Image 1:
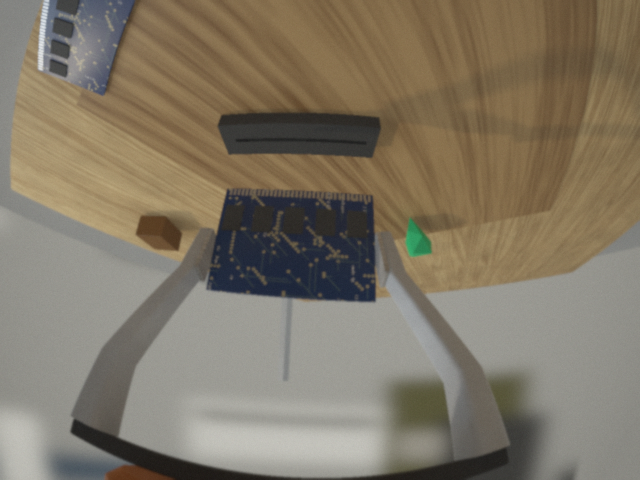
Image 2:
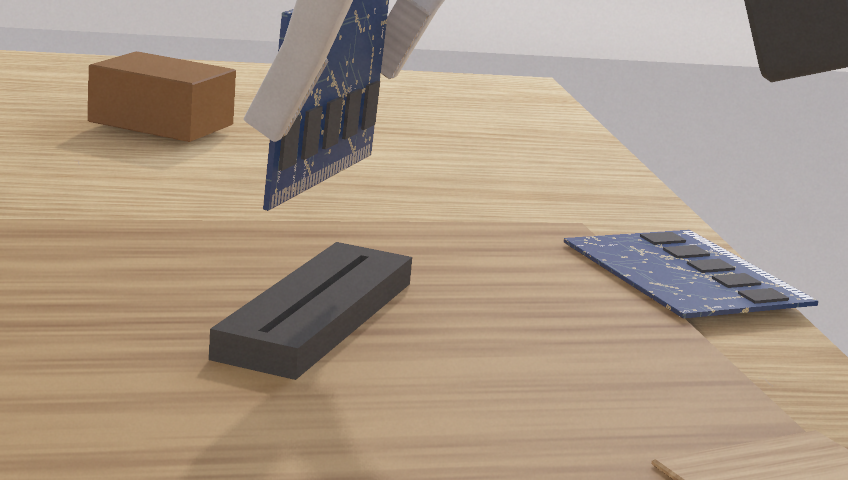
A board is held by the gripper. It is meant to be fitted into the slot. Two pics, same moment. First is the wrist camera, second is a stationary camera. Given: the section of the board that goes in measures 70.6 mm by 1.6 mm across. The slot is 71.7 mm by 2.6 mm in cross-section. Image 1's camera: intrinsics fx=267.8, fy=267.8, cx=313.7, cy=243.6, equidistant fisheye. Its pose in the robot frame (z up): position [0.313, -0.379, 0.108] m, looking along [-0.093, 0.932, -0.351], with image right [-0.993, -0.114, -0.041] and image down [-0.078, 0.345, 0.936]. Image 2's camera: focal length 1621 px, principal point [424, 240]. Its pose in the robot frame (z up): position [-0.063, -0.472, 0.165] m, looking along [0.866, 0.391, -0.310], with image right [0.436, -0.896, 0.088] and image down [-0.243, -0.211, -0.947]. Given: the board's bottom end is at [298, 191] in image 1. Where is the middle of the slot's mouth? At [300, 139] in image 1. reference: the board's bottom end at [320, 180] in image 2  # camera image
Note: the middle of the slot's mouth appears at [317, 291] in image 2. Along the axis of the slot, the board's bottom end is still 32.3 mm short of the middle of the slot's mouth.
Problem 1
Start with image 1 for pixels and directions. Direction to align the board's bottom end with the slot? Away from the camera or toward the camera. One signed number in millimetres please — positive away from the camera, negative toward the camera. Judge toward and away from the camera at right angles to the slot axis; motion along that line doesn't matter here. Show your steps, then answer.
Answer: Image 1: leading end at [298, 191], slot at [300, 139]
Image 2: leading end at [320, 180], slot at [317, 291]
Let g be the gap along the axis, d the offset away from image 1's camera, and s the offset to the right in image 1
s ≈ 1.6 mm
In image 1 it looks 24.2 mm out along the axis: 0.74 g + 0.68 d = 24.2
In image 2 it looks -1.2 mm across the axis (right is positive): -0.89 d - 0.46 s = -1.2
Solving: g = 32.2 mm, d = 0.5 mm
So: -0.5

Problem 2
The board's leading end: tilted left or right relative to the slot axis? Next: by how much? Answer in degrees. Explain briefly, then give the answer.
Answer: Leading end at [298, 191]
50 mm back along its center line: [288, 296]
If it were straight, that would be at [291, 297]
The difference has a component of 2.8 px left
At about 2.47 px/mm, that's 2.8 / 2.47 = 1.1 mm
Its tail end leans asin(1.1 / 50) = 1° that way, so its leading end points right
So: Right, 1°

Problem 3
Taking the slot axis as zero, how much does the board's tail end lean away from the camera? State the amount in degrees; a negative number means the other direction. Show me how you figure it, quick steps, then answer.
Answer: If it were straight, the board would be seen about 58° from end-on
It's seen about 57° from end-on
Its tail end leans 58 - 57 = 1° toward the camera, so its leading end points away from the camera
So: -1
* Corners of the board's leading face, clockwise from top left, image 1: [229, 188], [370, 194], [369, 196], [230, 189]
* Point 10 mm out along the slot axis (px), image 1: [298, 154]
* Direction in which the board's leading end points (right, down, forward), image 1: [0.06, -0.92, 0.38]
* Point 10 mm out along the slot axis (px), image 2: [319, 257]
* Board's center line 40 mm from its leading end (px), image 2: [336, 36]
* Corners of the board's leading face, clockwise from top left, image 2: [265, 208], [364, 155], [369, 156], [270, 210]
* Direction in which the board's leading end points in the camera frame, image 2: [-0.12, 0.95, 0.30]
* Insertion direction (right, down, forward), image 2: [-0.09, 0.95, 0.31]
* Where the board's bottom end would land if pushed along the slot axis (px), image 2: [313, 292]
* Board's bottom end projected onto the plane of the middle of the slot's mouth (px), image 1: [302, 140]

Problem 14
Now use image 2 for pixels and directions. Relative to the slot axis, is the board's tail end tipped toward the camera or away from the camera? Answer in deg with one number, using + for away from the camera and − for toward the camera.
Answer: 0

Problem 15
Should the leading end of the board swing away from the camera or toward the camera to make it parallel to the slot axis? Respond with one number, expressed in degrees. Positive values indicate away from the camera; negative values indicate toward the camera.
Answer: 0
